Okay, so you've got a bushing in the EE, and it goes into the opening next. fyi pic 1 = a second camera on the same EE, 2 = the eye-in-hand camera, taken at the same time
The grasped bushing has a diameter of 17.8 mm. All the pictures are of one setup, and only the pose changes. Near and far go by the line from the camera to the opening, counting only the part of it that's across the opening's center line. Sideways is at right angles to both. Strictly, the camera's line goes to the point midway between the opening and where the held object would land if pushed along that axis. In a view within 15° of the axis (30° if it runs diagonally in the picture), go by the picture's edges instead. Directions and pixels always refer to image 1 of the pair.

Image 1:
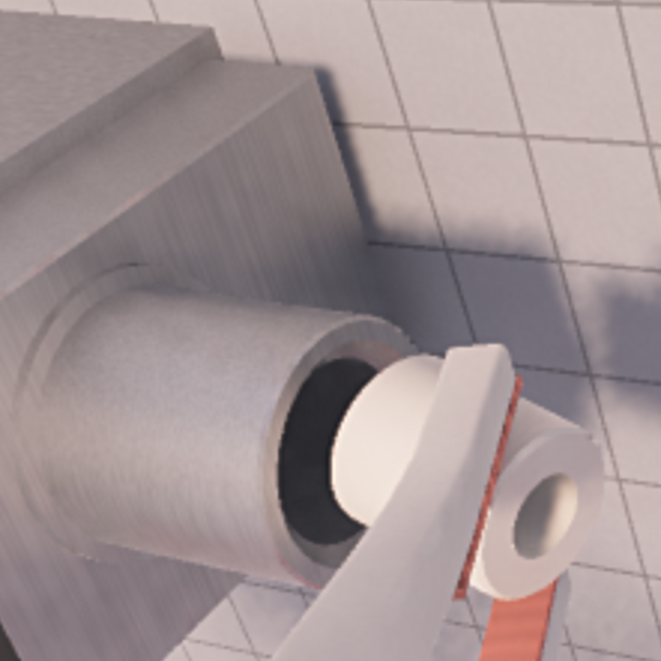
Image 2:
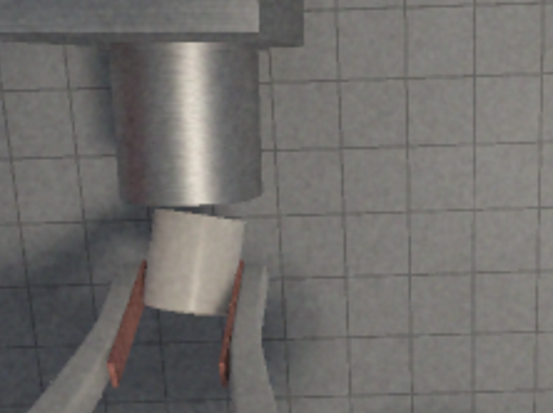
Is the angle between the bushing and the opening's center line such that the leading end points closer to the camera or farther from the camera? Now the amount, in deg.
Farther, 4°
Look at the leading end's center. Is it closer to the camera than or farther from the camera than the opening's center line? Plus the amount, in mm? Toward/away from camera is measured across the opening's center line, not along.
Farther, 1.0 mm
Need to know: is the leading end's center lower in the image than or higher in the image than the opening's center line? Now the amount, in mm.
Higher, 2.2 mm
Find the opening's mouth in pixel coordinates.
[356, 454]
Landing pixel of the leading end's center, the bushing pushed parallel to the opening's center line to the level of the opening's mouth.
[366, 433]

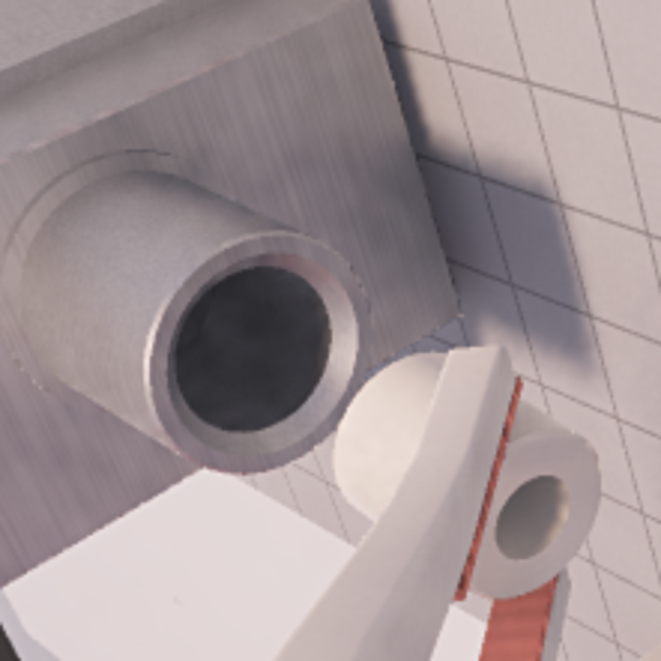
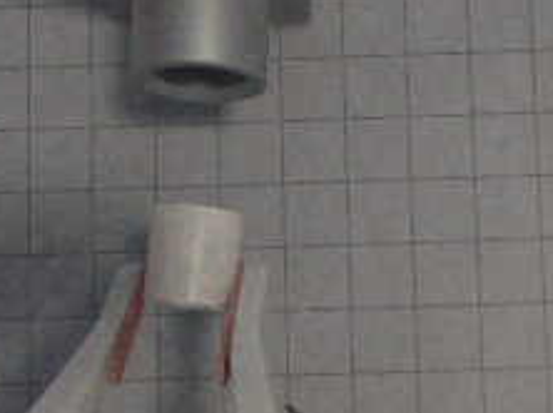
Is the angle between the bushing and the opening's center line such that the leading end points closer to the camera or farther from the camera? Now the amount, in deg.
Closer, 3°
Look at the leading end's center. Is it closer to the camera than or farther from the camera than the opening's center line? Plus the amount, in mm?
Closer, 0.1 mm
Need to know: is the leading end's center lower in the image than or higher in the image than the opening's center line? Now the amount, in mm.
Lower, 0.1 mm
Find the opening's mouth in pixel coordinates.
[266, 356]
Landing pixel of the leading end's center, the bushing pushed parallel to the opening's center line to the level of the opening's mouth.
[265, 356]

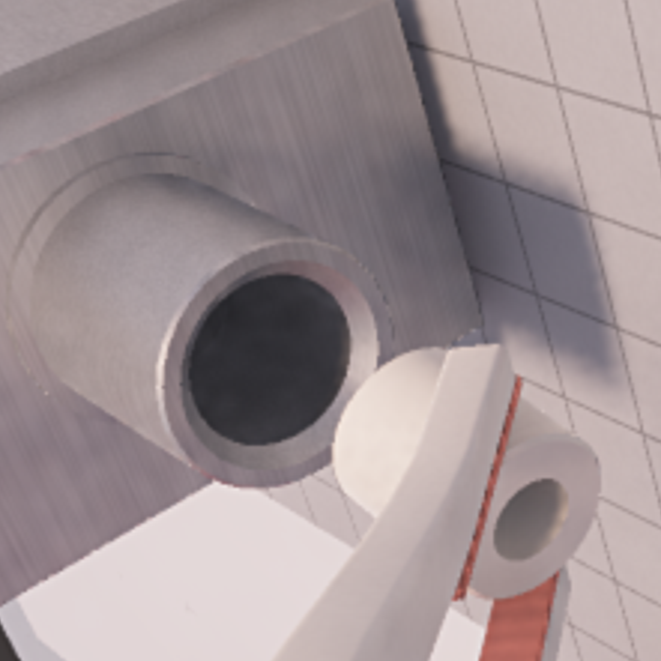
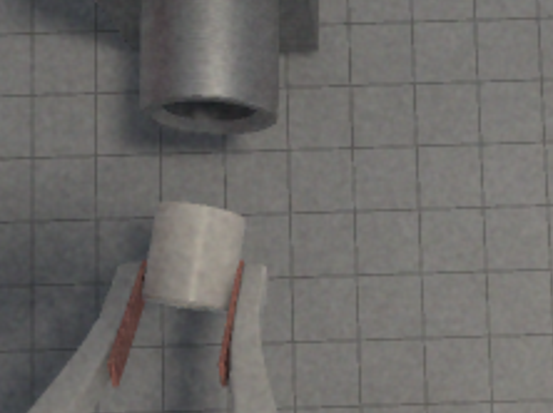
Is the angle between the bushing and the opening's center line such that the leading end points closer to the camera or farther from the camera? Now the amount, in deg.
Closer, 6°
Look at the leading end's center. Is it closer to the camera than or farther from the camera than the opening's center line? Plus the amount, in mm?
Farther, 2.6 mm
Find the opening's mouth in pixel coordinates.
[283, 366]
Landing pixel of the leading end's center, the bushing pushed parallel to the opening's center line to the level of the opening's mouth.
[305, 370]

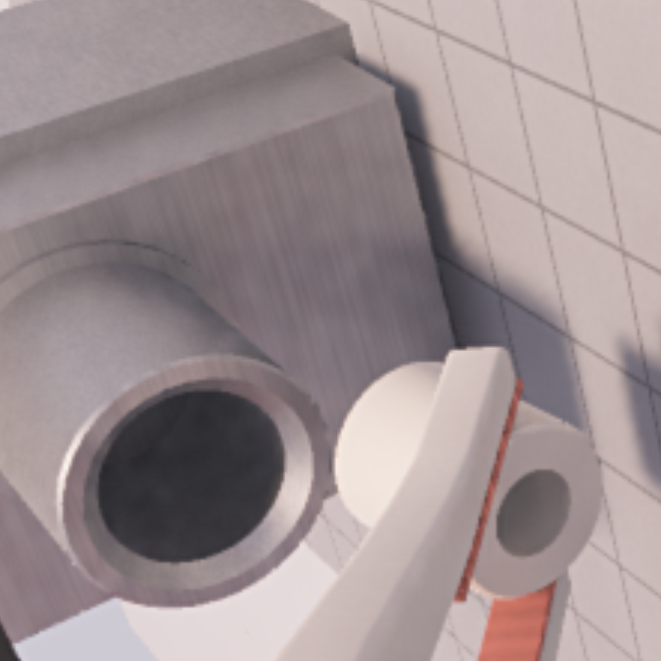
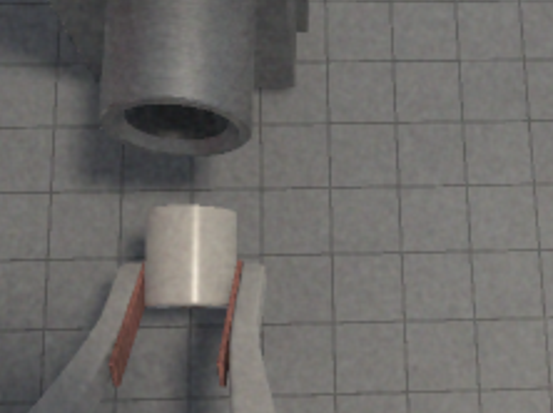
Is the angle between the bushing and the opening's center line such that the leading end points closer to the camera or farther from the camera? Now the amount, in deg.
Closer, 3°
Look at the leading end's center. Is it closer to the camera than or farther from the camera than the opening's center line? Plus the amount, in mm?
Farther, 7.0 mm
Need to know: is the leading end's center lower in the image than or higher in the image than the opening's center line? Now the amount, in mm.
Higher, 16.6 mm
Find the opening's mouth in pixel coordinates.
[202, 486]
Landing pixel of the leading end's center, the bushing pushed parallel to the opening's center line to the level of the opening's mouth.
[367, 408]

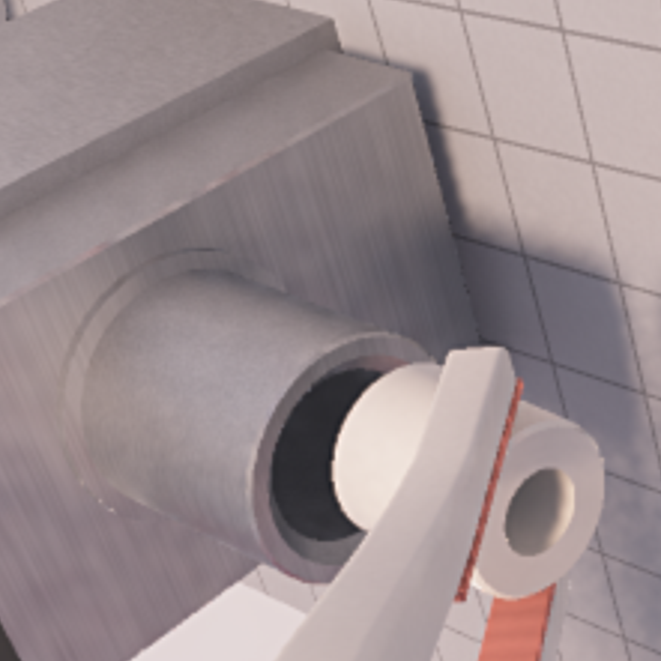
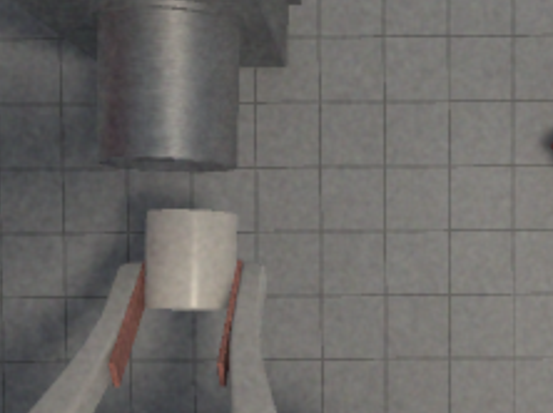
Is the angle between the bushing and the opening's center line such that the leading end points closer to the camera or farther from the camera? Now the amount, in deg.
Farther, 2°
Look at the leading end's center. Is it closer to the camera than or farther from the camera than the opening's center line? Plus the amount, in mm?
Closer, 4.1 mm
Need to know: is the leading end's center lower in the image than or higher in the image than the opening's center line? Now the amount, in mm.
Higher, 3.0 mm
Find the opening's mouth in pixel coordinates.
[359, 461]
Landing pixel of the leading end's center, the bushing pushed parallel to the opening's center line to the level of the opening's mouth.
[344, 422]

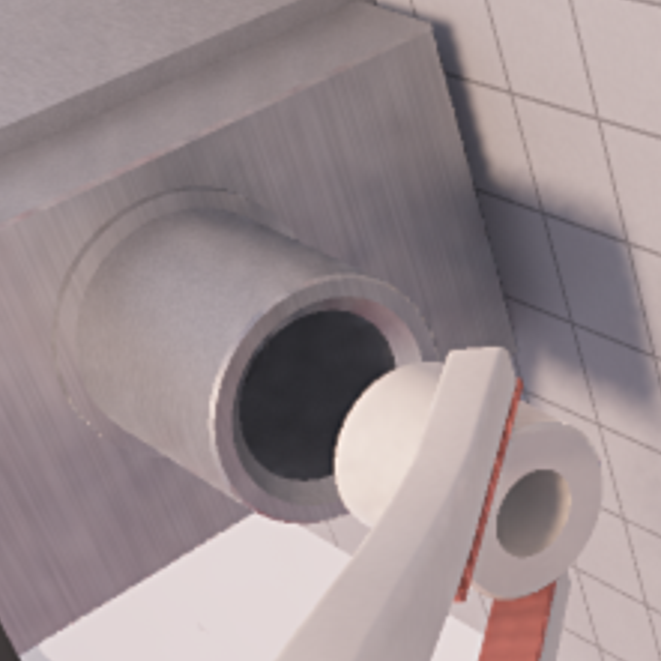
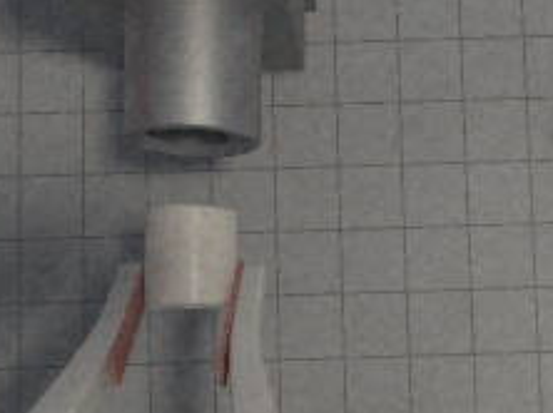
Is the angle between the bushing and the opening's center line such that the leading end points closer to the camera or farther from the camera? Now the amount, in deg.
0°
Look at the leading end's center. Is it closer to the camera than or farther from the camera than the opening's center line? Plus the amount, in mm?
0.0 mm
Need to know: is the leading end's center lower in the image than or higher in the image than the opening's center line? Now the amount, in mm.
0.0 mm
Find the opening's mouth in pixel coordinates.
[332, 402]
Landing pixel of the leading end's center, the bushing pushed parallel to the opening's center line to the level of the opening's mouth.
[332, 402]
